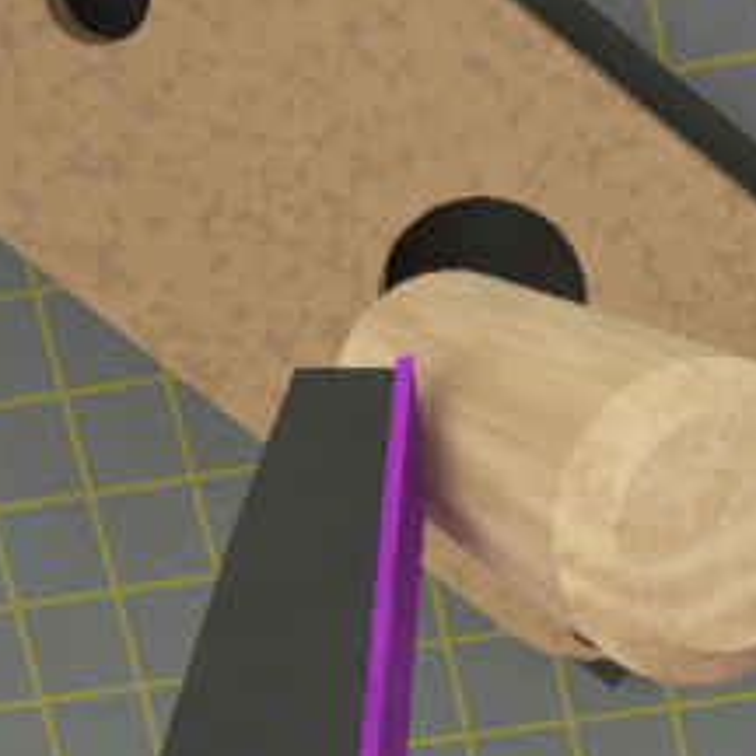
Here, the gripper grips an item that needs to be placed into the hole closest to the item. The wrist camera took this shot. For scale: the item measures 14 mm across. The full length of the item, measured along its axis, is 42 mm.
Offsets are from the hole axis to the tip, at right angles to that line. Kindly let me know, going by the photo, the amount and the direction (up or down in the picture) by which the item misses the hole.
Up, 0.7 mm

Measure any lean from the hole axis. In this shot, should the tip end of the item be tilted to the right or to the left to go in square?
It should be tilted to the right.

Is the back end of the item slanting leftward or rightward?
It slants rightward.

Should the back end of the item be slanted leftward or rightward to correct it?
It should be slanted leftward.

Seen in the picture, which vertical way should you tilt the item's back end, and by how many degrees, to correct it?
Down, 6°

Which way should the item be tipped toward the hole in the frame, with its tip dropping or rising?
rising

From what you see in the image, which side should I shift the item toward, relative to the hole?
The right

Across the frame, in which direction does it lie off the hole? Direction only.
left

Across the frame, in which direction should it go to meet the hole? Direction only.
right
